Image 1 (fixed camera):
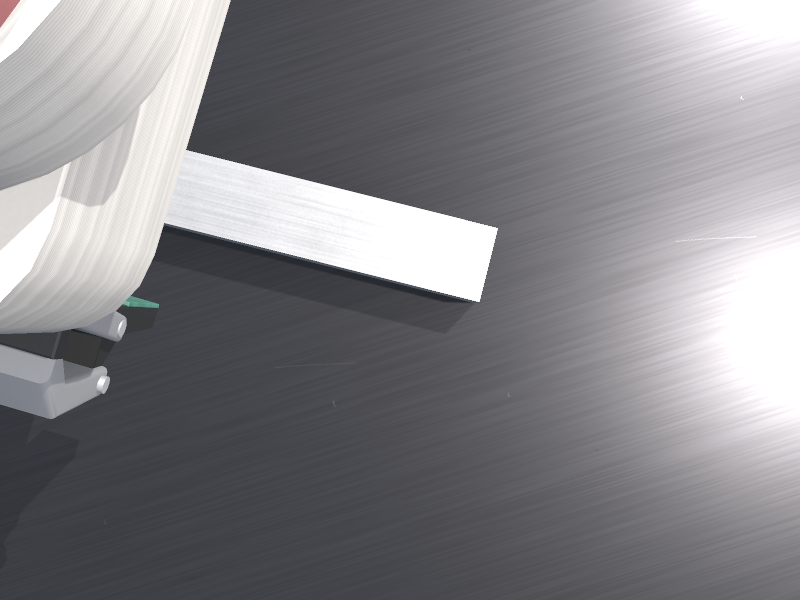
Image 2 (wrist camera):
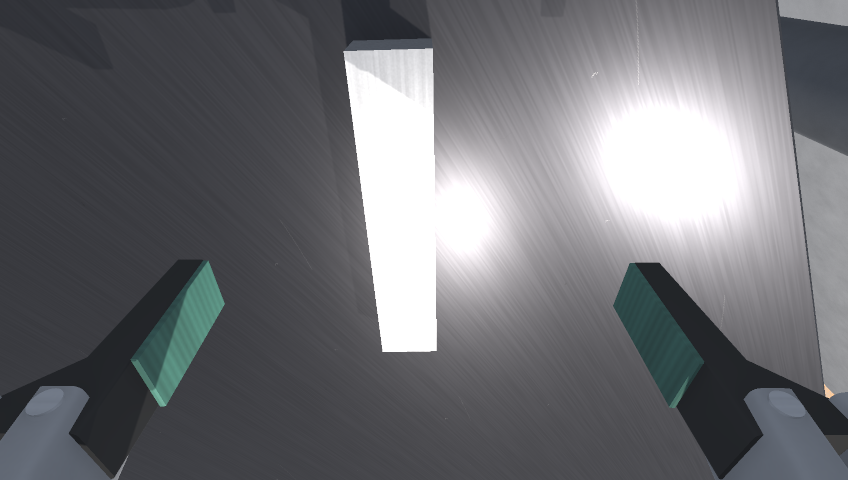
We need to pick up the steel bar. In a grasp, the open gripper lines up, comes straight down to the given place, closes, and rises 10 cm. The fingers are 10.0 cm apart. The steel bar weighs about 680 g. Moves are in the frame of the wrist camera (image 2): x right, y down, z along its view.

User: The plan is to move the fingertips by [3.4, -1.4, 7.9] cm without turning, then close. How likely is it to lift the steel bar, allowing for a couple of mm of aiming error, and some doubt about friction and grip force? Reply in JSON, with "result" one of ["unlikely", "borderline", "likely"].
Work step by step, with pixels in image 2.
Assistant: Open fingertips: [386, 233] and [609, 234]
Their height above the table: 1.2 cm
Way in: a finger hits the steel bar at [385, 256].
Answer: {"result": "unlikely"}

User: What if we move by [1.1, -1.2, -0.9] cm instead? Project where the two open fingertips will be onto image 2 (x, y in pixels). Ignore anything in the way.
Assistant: [244, 231] and [687, 234]

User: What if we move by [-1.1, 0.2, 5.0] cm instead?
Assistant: [258, 273] and [525, 275]

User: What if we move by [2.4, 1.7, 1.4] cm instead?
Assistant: [329, 338] and [681, 340]
